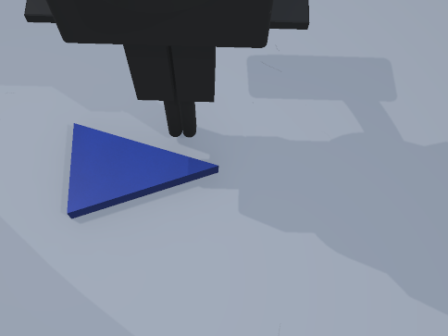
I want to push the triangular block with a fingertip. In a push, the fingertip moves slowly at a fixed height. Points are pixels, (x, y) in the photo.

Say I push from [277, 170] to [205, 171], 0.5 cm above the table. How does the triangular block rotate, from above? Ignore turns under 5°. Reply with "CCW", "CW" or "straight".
straight
